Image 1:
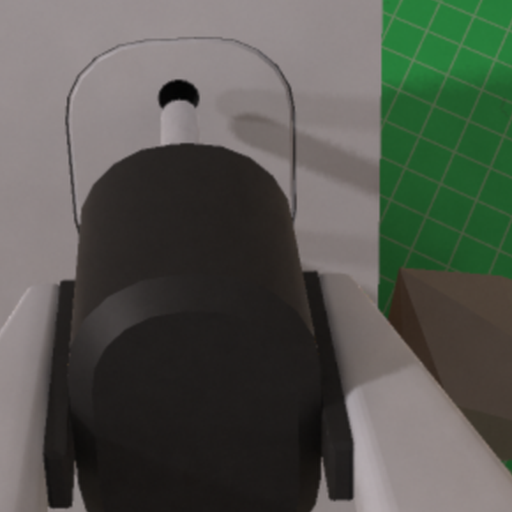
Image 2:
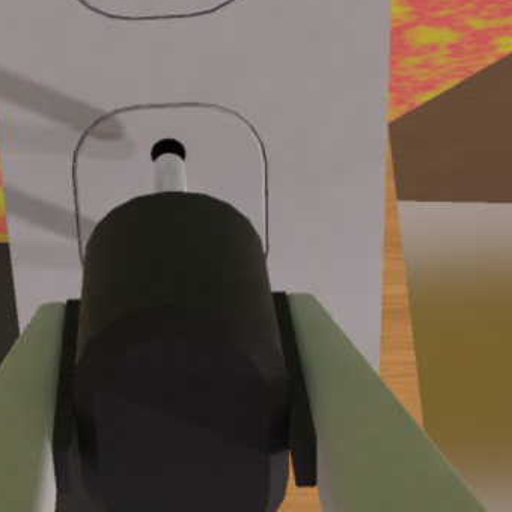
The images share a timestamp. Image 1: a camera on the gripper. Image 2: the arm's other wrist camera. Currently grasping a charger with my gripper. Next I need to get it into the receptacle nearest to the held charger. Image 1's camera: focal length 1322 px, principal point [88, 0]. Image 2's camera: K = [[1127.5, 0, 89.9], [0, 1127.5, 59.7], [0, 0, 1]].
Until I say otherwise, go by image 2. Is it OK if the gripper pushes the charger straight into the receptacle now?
Yes. It's lined up and straight, so guide it straight in.
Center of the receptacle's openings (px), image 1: [182, 166]
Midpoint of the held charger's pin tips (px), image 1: [183, 183]
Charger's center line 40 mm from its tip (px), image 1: [194, 404]
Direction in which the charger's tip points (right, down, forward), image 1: [0.04, -0.39, 0.92]
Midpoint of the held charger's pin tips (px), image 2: [172, 224]
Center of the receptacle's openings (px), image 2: [171, 211]
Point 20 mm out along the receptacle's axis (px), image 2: [175, 290]
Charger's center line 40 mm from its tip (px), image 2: [181, 413]
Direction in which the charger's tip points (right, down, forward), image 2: [0.04, -0.39, 0.92]
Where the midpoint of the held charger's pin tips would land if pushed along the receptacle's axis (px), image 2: [171, 210]
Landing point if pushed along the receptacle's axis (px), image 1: [182, 167]
